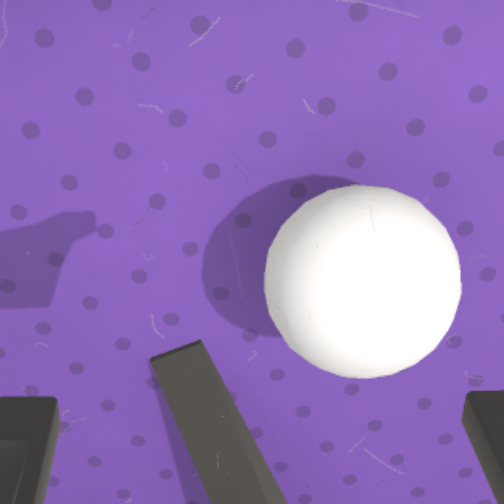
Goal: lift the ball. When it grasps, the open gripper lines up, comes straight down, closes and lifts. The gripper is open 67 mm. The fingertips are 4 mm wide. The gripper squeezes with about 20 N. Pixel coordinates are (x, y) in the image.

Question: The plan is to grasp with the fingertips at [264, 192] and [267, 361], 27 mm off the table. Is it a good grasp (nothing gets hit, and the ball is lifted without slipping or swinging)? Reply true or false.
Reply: false
